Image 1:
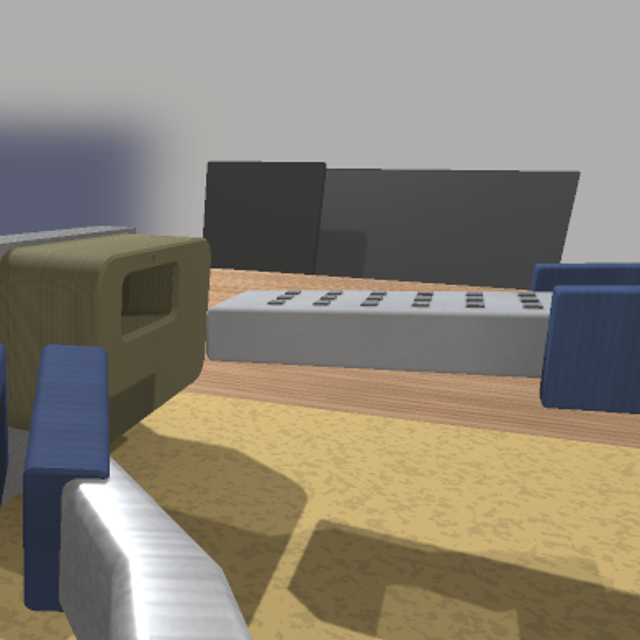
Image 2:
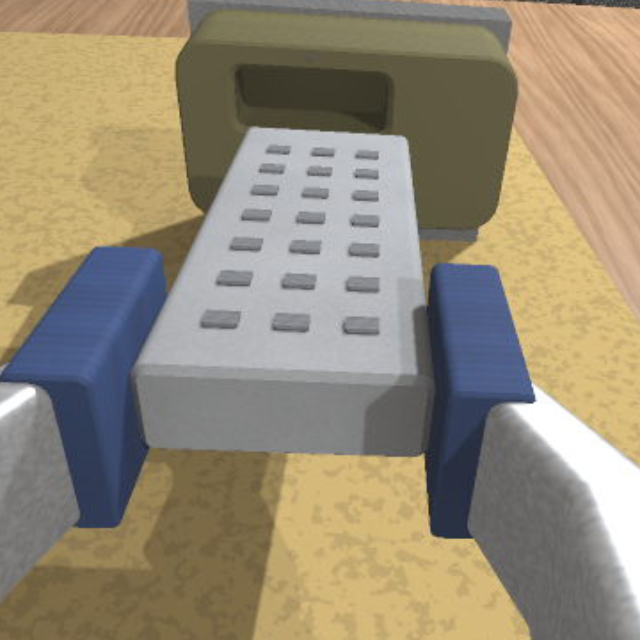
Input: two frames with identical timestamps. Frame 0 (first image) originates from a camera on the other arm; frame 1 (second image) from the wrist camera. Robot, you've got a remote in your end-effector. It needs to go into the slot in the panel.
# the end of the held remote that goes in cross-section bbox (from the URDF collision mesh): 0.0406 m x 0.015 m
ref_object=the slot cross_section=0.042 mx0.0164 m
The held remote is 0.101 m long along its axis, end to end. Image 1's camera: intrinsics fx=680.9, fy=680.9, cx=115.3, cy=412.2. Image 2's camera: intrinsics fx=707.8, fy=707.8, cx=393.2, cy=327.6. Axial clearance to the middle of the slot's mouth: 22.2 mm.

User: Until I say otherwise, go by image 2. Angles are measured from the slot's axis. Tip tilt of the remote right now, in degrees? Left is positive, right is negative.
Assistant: -1.5°
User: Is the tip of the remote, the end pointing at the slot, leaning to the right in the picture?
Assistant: Yes
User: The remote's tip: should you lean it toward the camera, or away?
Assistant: toward
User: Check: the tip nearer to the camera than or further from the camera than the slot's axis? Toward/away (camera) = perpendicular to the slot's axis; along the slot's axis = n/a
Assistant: Further
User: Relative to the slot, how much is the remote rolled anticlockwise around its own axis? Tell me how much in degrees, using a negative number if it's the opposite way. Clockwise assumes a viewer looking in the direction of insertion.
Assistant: 0.0
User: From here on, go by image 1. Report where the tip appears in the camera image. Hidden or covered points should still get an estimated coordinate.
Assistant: [227, 323]
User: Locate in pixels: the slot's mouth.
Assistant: [152, 299]
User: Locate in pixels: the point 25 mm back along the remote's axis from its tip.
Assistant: [312, 325]
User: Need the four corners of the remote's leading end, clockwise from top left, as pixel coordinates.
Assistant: [206, 311], [245, 293], [245, 332], [206, 357]
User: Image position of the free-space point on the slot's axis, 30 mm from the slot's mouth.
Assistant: [250, 308]
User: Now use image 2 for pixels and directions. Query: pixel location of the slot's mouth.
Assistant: [311, 103]
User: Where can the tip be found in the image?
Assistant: [327, 159]
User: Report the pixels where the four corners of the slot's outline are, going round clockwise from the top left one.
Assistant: [232, 69], [389, 78], [385, 136], [236, 128]
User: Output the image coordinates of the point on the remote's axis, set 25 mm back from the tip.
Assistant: [321, 197]
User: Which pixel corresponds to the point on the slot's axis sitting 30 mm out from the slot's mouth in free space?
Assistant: [304, 148]
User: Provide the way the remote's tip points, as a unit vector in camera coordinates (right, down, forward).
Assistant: [-0.02, -0.55, 0.84]
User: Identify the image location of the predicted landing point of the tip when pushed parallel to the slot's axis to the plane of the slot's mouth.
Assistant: [330, 125]
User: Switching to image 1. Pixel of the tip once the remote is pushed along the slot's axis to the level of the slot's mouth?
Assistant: [158, 315]
